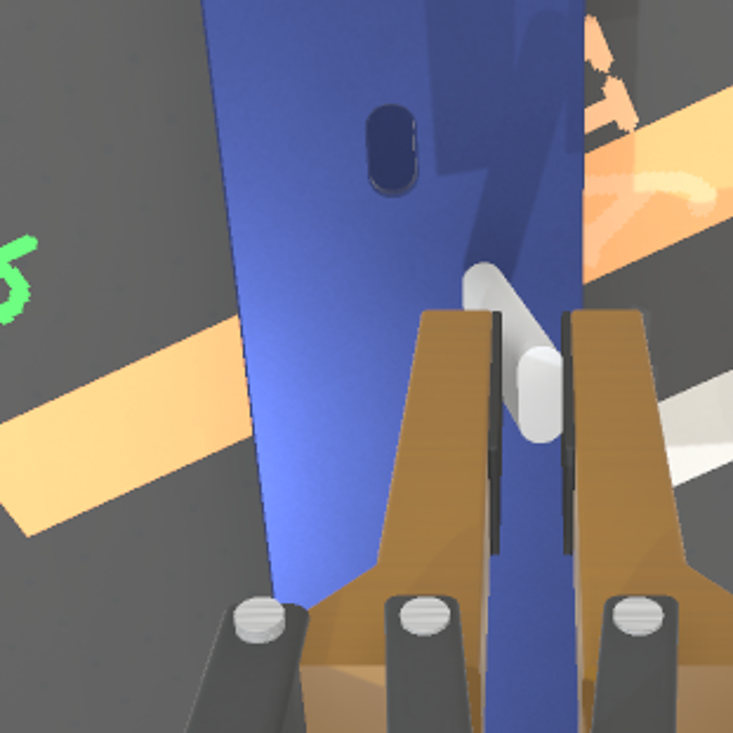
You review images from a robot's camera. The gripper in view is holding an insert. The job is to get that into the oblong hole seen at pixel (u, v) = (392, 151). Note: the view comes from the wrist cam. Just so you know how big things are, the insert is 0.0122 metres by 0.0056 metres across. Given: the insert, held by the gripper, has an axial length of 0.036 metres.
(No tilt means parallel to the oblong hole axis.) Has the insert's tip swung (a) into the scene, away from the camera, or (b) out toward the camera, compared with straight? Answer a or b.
a
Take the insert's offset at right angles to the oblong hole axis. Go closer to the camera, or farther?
Closer.
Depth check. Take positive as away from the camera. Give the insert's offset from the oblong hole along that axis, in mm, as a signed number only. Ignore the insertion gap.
+24.0
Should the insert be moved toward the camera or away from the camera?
toward the camera
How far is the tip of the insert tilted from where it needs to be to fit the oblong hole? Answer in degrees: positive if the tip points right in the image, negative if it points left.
-6°
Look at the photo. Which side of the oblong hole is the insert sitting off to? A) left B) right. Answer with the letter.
B
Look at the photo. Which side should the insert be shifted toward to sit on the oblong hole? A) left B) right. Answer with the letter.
A
